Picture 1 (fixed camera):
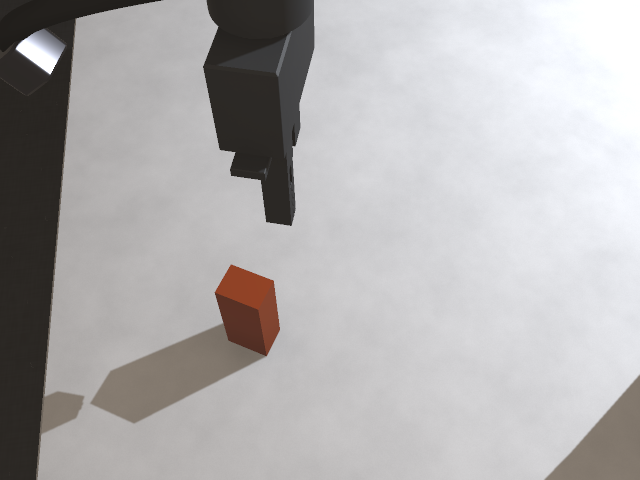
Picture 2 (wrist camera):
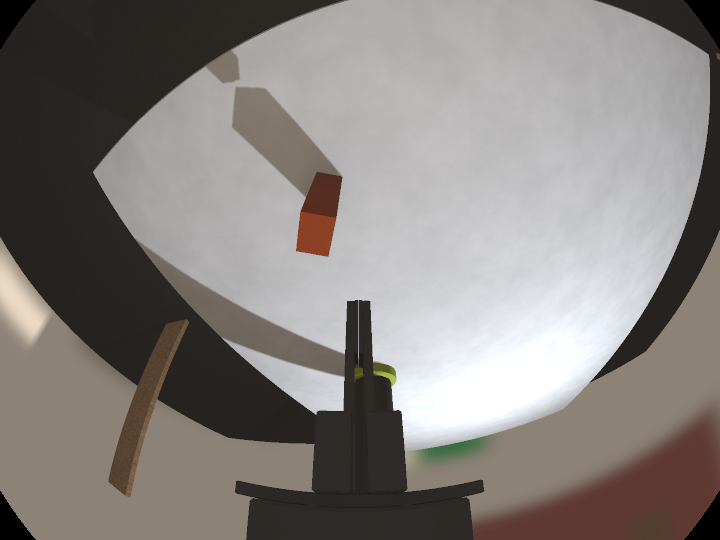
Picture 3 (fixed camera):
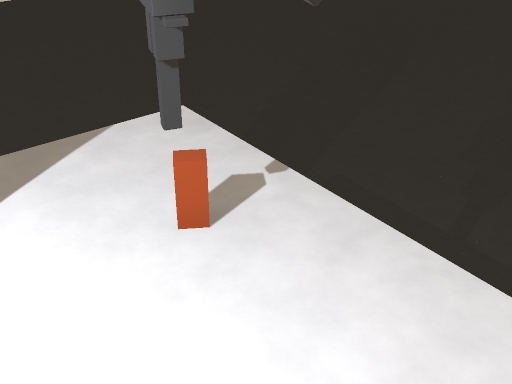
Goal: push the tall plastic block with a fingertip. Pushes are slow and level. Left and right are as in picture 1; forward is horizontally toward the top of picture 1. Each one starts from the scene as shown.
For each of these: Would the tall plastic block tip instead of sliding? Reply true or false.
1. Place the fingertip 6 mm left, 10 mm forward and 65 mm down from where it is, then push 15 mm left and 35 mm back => true
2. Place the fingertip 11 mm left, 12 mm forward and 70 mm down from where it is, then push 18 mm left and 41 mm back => true
